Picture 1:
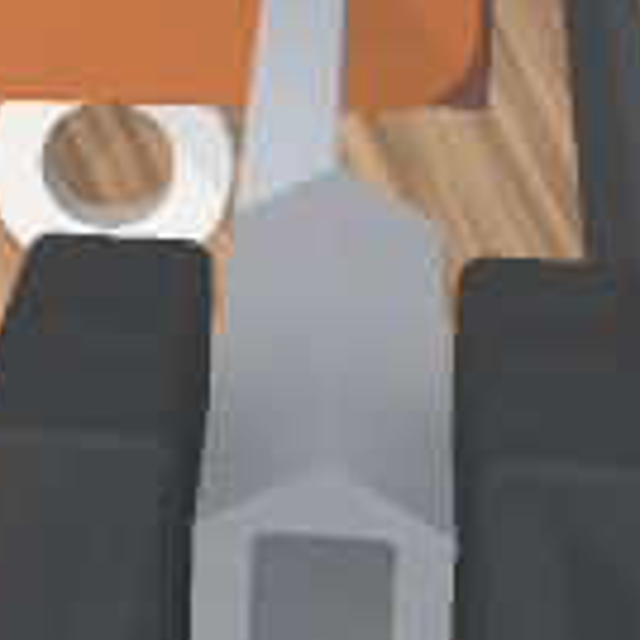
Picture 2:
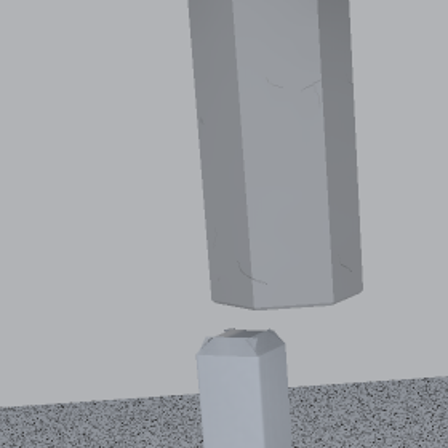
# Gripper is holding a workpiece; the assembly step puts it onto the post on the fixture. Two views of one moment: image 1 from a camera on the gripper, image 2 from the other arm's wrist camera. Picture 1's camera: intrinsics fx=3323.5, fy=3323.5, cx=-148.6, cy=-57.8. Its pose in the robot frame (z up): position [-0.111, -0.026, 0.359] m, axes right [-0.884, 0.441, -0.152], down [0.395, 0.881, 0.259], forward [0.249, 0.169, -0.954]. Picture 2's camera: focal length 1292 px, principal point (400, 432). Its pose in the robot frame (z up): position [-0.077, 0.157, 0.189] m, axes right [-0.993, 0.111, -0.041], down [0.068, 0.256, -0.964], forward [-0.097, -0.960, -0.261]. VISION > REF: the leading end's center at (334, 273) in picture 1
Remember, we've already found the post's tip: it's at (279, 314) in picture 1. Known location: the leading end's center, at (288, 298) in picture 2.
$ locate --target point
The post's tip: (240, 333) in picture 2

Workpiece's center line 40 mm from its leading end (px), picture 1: (322, 566)
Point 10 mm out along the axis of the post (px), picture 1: (274, 377)
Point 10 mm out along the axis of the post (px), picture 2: (232, 223)
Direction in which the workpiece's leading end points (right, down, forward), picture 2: [0.04, 0.96, 0.26]
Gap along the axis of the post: 2.7 mm
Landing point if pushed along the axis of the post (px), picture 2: (290, 326)
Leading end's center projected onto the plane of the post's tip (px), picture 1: (334, 257)
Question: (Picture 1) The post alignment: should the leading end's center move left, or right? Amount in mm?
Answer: Left, 3.1 mm
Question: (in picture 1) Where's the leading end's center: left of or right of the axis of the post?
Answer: Right
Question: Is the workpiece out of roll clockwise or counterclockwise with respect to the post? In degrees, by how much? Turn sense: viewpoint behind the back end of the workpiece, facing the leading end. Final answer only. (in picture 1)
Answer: Clockwise, 1°
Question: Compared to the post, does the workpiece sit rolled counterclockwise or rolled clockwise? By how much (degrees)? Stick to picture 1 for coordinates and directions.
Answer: Clockwise, 1°
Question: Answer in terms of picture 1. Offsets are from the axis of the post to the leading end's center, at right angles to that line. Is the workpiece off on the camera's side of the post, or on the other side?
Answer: the camera's side
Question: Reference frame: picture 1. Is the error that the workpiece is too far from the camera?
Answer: No
